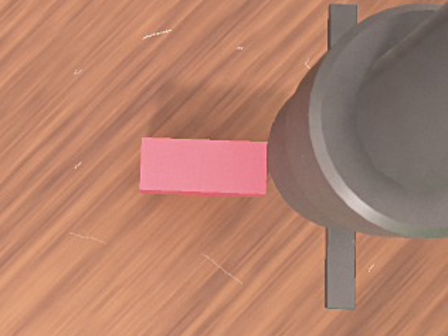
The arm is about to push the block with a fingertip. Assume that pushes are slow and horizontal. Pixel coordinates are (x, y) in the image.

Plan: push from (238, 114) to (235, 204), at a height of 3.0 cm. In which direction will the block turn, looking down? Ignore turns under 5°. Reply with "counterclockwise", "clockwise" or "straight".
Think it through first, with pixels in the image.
In the image, it goes mostly down.
The center of mass is at (201, 168).
The push's line passes right of the center of mass.
Pushing down, right of the center of mass, turns it clockwise.
Answer: clockwise
